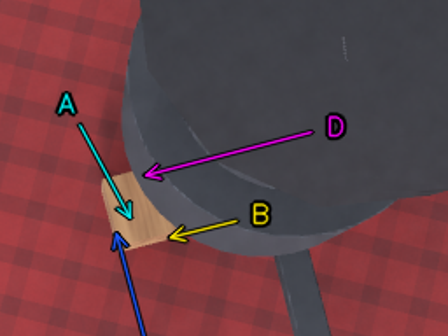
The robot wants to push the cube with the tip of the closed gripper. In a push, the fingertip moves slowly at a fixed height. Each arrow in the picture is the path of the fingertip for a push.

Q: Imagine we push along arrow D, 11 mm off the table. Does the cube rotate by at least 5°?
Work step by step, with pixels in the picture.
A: The push goes from [311, 132] to [145, 175].
In the picture, it goes mostly left.
The center of mass is at [142, 208].
The push's line passes above the center of mass.
Pushing left, above the center of mass, turns it counterclockwise.
Answer: Yes
